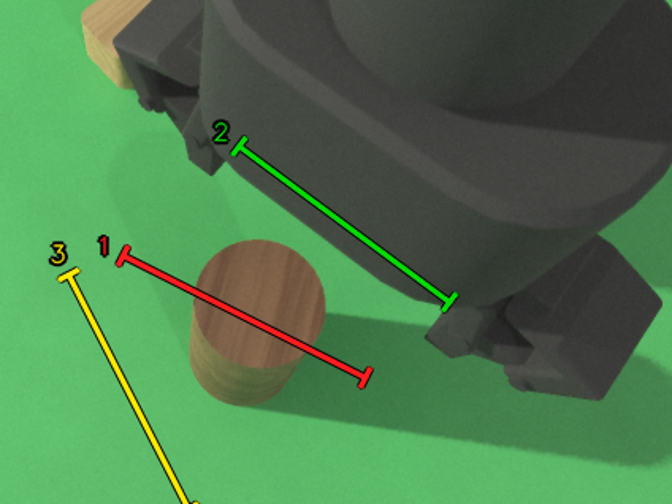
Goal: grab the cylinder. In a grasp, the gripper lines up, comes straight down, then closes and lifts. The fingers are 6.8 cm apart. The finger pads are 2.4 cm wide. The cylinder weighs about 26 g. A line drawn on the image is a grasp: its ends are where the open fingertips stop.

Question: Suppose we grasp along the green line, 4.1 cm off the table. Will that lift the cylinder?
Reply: No
